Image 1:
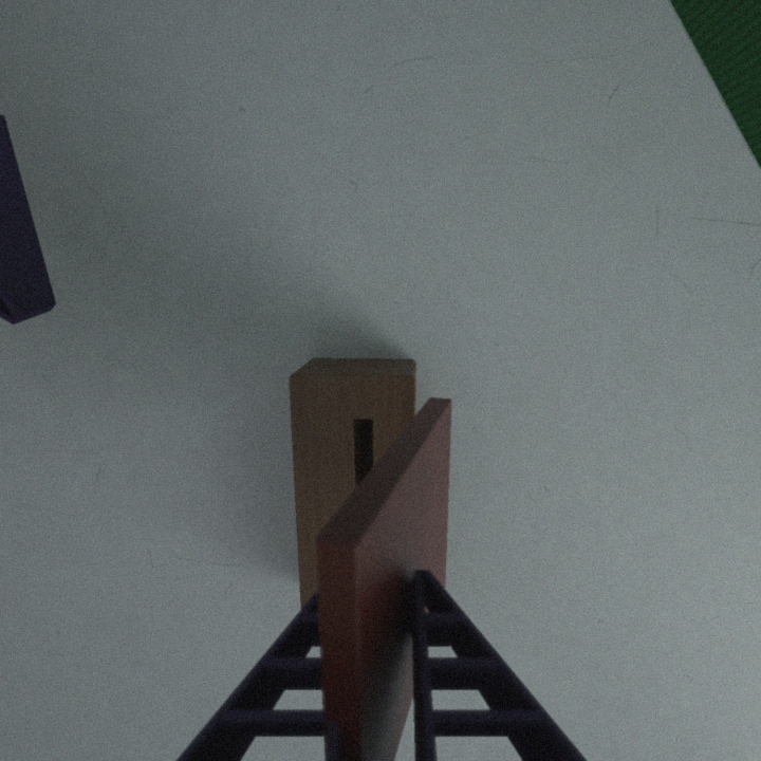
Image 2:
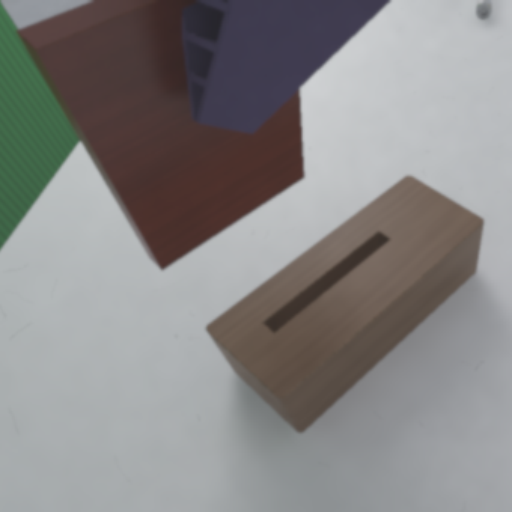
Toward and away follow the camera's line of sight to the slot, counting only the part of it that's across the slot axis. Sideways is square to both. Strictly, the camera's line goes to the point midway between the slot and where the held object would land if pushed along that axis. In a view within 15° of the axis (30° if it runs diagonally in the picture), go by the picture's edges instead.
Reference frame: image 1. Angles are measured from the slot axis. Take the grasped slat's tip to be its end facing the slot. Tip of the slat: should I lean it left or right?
Left.

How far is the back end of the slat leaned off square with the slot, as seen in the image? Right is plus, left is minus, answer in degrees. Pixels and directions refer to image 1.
-12.9°

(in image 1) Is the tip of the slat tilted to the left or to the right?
The tip is tilted to the right.

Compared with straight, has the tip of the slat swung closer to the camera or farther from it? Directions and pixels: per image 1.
closer

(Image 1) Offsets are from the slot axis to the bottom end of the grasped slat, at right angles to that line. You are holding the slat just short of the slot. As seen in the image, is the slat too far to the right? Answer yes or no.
Yes

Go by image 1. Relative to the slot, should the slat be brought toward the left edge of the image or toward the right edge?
It should be brought toward the left edge.

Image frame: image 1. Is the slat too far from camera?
No
